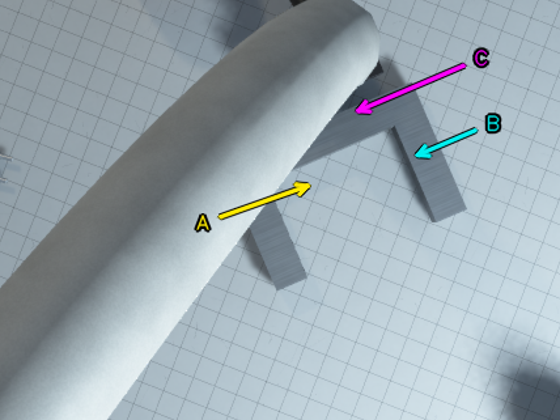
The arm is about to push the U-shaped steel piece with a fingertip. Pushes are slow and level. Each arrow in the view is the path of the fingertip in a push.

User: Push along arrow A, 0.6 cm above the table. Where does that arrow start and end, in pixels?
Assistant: From [220, 216] to [307, 185]

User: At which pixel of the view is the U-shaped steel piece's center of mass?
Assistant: [336, 170]

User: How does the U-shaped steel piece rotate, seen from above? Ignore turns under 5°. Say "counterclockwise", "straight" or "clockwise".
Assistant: straight
